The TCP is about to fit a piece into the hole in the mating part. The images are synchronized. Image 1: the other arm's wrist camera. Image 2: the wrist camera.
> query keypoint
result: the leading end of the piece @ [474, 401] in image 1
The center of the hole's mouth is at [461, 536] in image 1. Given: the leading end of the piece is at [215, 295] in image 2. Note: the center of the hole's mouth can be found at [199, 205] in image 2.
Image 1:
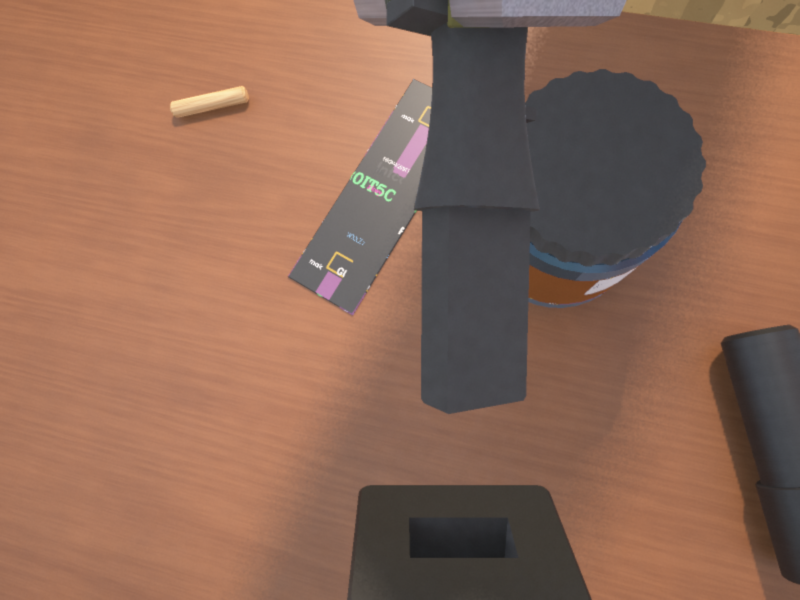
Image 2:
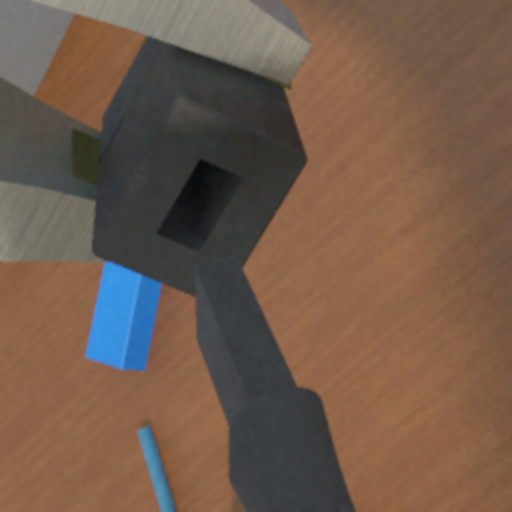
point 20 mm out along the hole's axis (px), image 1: [468, 365]
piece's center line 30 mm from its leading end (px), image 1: [478, 89]
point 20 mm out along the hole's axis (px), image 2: [211, 312]
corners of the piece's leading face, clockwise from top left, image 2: [194, 264], [235, 256], [234, 324], [196, 334]
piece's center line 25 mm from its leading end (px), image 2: [301, 503]
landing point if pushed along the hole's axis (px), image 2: [206, 216]
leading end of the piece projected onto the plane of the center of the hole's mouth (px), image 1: [467, 527]
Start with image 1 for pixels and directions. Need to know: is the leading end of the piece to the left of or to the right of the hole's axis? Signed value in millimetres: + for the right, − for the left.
+0.6
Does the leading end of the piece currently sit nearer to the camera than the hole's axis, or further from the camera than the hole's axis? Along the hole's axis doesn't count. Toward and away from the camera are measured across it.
further
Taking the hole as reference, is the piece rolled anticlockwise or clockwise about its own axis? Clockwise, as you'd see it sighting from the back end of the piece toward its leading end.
anticlockwise
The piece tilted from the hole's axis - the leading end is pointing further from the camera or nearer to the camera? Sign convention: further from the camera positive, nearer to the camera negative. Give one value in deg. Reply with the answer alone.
-14
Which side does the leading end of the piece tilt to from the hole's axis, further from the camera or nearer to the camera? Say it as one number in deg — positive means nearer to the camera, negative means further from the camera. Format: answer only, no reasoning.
+14
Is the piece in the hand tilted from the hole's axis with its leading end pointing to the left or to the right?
right
